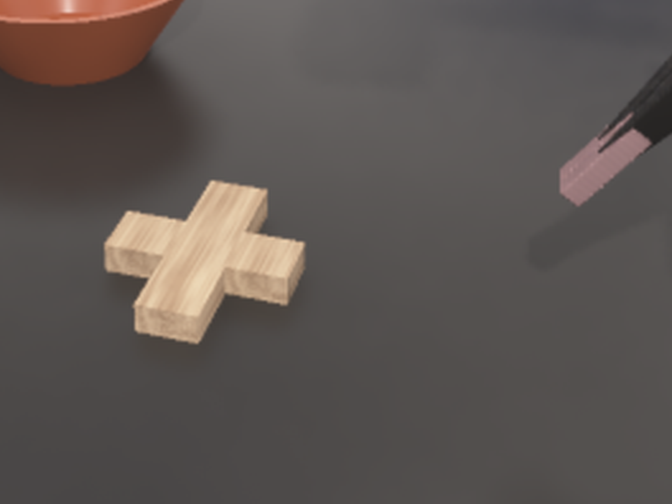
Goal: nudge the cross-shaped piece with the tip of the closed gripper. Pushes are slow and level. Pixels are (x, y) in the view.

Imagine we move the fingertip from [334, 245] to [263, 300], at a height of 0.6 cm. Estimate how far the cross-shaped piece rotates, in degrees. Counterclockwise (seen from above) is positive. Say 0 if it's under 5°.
-28

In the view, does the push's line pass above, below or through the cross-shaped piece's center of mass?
Below it

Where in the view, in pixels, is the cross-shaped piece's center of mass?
[205, 256]
